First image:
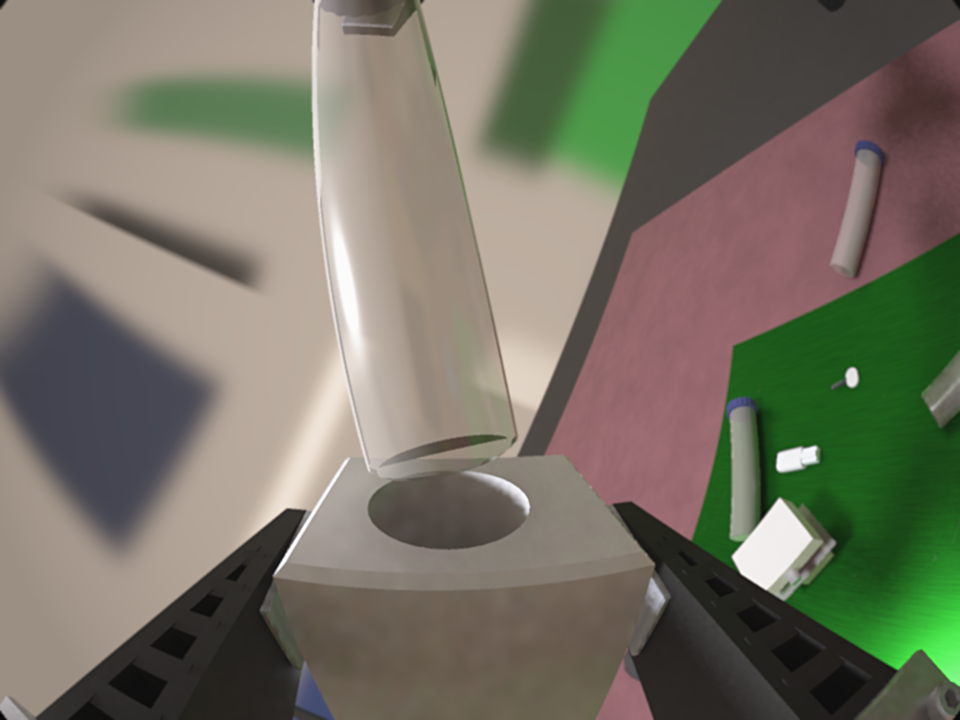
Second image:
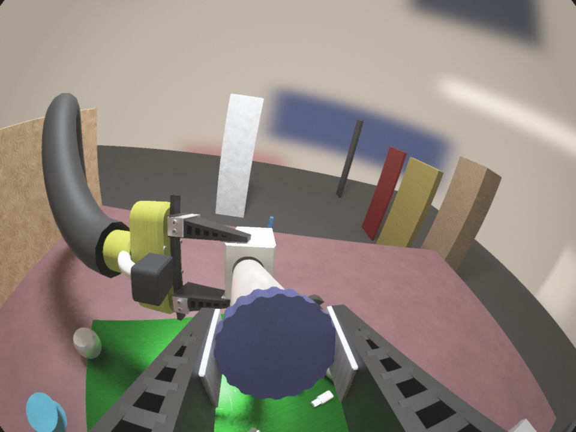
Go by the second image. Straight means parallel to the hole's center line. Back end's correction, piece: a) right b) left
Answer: b

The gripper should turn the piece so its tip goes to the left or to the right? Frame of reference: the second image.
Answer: So the tip goes to the right.

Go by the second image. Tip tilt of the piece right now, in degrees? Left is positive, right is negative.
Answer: +4°

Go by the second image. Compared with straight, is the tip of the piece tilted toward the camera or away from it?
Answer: The tip is tilted 13° away from the camera.

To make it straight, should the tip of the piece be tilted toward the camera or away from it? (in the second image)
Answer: The tip should be tilted 13° toward the camera.

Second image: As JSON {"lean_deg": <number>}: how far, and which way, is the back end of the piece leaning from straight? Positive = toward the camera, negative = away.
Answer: {"lean_deg": 13}

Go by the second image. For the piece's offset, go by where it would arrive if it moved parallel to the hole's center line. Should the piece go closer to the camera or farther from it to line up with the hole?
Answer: Farther

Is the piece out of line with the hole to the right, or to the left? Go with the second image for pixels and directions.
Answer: right
